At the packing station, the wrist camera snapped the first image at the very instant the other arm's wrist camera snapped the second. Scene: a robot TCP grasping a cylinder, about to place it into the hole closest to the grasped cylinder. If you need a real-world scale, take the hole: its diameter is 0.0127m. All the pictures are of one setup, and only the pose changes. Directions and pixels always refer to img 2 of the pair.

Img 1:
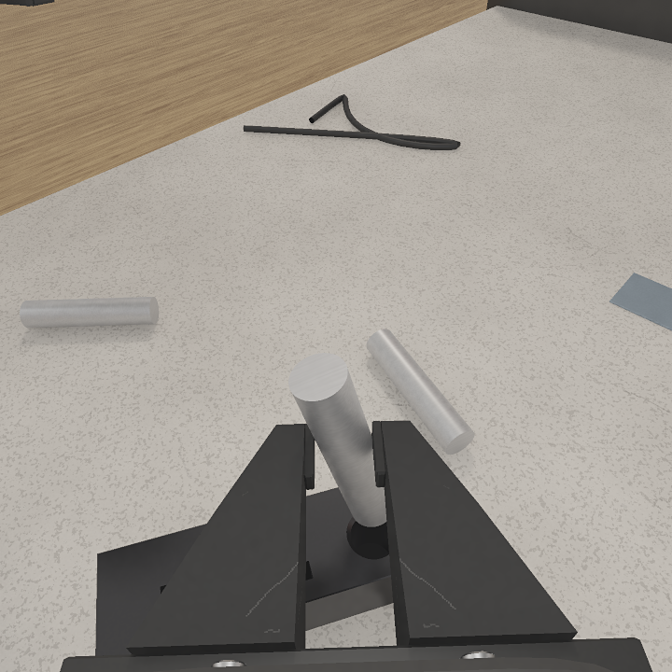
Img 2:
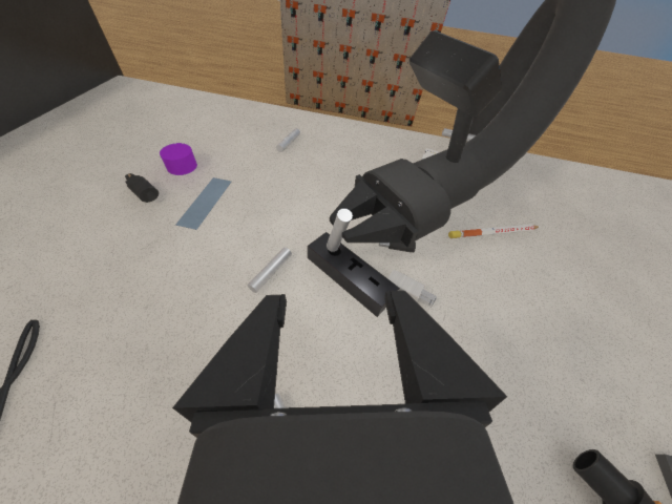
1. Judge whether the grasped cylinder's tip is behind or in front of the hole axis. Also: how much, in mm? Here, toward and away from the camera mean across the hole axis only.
2.2 mm in front

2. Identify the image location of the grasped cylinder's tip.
(332, 246)

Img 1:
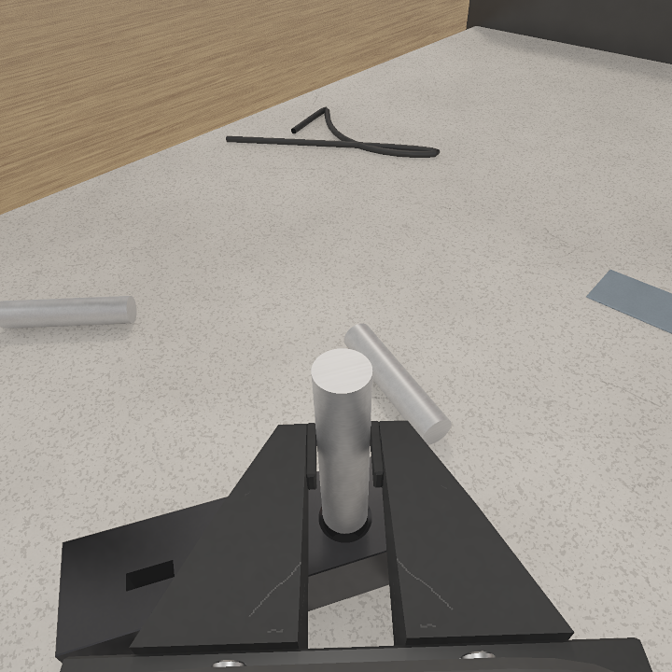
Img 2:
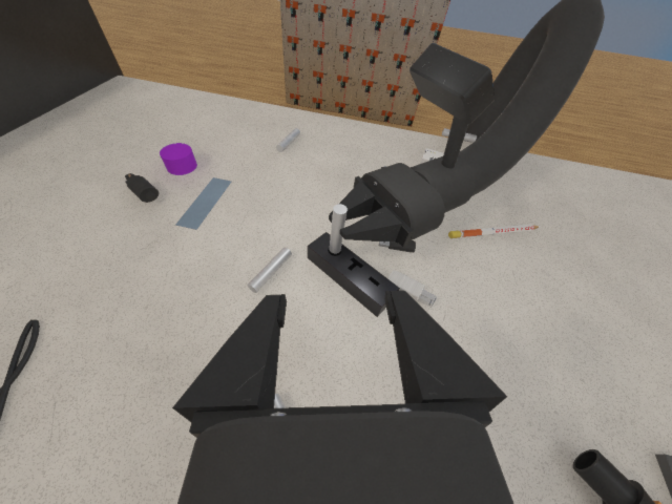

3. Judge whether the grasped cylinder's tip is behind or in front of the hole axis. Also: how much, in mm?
0.0 mm

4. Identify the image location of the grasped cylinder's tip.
(335, 248)
